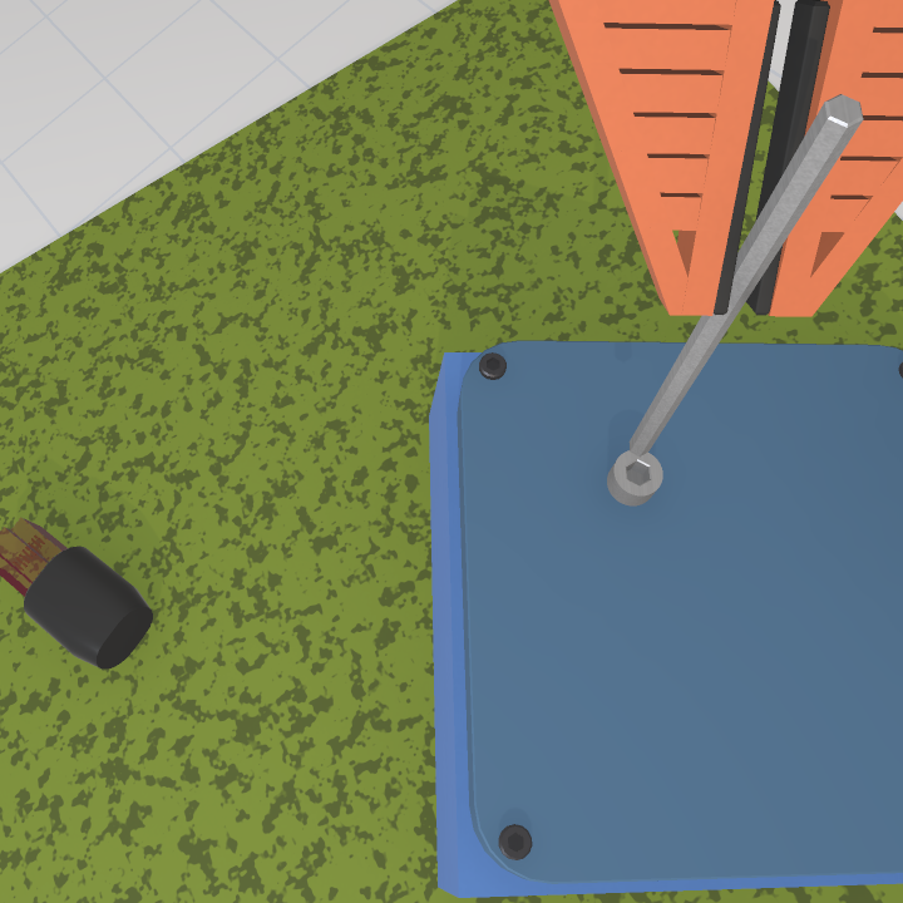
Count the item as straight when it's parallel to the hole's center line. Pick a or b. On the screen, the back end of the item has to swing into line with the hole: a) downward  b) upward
b
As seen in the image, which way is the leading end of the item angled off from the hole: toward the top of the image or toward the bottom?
top
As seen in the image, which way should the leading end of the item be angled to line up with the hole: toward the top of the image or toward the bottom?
bottom
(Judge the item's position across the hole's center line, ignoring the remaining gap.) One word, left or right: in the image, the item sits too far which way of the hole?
left
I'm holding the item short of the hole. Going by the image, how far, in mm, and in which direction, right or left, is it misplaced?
1.7 mm, left
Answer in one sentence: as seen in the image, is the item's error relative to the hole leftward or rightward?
Its error is leftward.
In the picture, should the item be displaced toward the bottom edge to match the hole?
Yes
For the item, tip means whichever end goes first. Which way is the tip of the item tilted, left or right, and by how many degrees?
Right, 3 degrees
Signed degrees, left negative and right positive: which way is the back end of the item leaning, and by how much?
-3°
